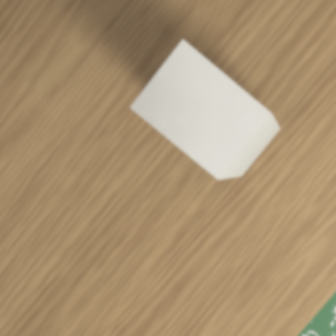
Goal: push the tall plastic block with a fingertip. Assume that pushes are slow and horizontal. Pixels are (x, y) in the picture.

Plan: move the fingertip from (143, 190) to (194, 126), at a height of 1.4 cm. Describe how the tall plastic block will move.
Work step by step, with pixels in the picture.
In the picture, it goes mostly up.
The center of mass is at (217, 119). Projected to the push's height, it's at (225, 124).
The push's line passes left of the center of mass.
Pushing up, left of the center of mass, turns it clockwise.
Answer: It slides, and turns clockwise by about 15° (seen from above).
